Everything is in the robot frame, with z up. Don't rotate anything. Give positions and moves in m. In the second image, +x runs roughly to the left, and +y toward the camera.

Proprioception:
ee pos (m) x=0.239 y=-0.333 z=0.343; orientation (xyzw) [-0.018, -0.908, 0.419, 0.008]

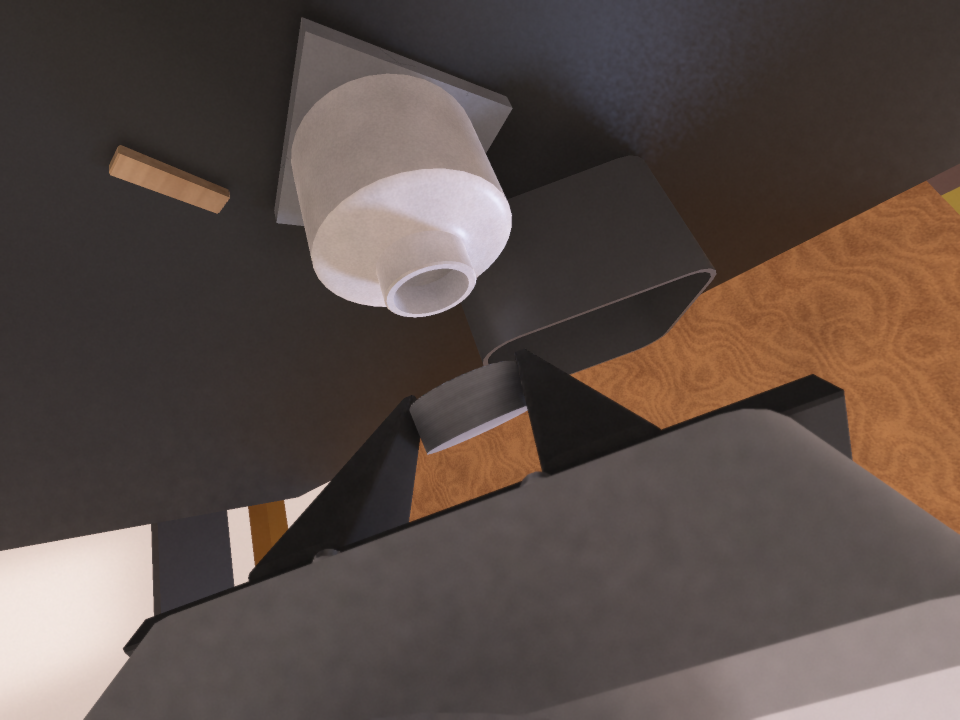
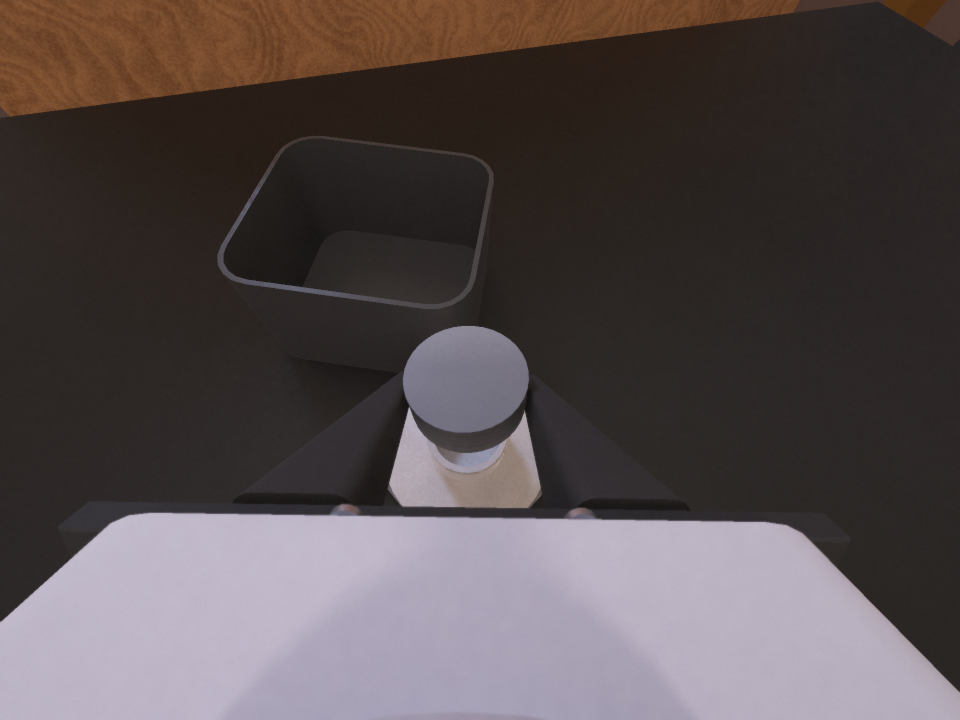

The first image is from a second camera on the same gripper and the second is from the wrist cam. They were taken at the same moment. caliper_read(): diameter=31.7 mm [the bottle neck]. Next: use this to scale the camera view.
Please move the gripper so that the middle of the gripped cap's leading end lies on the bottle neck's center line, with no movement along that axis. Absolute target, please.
x=0.239 y=-0.333 z=0.343
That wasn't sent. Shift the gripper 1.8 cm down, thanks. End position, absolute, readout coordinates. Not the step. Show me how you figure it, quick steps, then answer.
Now at x=0.239 y=-0.333 z=0.343
Move by x=0.000 y=0.000 z=-0.018
x: 0.239 + 0.000 = 0.239
y: -0.333 + 0.000 = -0.333
z: 0.343 - 0.018 = 0.325
So: x=0.239 y=-0.333 z=0.325
